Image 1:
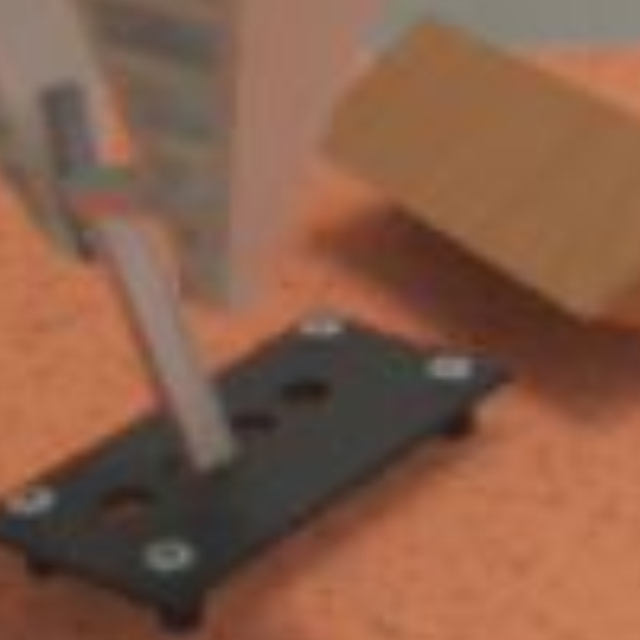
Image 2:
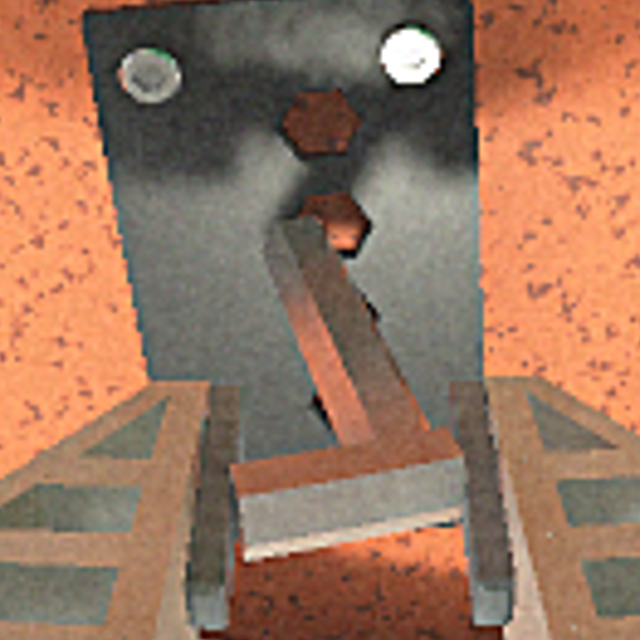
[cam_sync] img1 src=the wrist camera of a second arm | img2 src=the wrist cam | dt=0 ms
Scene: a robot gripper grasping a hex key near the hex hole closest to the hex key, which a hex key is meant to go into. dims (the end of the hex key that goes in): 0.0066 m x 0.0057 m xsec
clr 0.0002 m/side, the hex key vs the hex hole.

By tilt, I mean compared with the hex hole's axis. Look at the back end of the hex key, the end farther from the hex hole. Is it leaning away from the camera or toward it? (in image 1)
Away

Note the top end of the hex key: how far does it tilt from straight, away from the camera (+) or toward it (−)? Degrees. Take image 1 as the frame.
12°

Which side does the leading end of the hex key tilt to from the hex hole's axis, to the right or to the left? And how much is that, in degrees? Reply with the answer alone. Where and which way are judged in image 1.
9 deg right

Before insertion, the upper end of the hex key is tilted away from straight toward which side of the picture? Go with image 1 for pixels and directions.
Left

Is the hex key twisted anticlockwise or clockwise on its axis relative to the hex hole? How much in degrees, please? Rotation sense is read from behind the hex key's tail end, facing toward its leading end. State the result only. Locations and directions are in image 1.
4 deg clockwise

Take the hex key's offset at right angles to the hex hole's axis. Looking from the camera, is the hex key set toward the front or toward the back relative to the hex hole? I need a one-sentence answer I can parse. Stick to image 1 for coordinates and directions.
It is set toward the front.

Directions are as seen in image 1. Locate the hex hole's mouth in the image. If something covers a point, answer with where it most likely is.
[186, 464]

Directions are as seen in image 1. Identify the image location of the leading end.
[210, 461]

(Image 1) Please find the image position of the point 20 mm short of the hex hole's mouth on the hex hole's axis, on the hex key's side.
[153, 313]

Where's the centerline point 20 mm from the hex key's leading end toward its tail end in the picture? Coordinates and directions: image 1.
[149, 304]

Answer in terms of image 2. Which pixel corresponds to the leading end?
[296, 244]

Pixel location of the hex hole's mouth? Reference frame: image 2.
[330, 228]

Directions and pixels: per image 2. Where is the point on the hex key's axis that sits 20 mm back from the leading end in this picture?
[354, 370]

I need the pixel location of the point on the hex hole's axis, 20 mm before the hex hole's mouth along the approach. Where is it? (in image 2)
[329, 358]

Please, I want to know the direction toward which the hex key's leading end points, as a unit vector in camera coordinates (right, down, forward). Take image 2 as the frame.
[-0.26, -0.42, 0.87]

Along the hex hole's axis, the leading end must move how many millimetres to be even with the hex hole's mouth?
0.9 mm

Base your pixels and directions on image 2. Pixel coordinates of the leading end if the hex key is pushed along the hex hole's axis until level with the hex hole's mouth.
[296, 239]

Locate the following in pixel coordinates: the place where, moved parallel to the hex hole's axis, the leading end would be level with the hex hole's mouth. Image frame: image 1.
[211, 467]

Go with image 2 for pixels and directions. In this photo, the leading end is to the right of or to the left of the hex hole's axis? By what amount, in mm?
3.0 mm left

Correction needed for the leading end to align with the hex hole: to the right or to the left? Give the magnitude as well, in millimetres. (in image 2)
3.0 mm right
